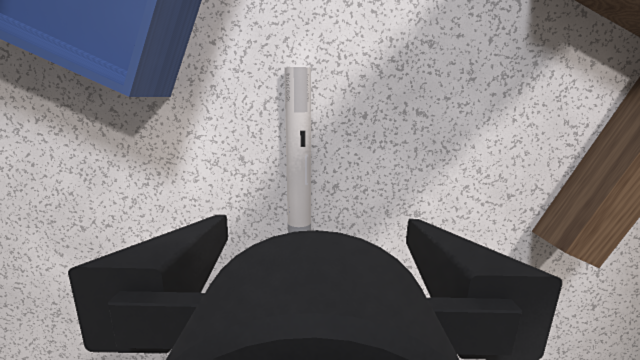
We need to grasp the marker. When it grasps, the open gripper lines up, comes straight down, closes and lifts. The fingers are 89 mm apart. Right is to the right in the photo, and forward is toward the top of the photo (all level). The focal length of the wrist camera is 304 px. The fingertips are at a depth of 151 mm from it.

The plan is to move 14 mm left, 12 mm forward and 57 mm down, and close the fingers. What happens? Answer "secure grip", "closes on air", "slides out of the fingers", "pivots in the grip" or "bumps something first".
secure grip
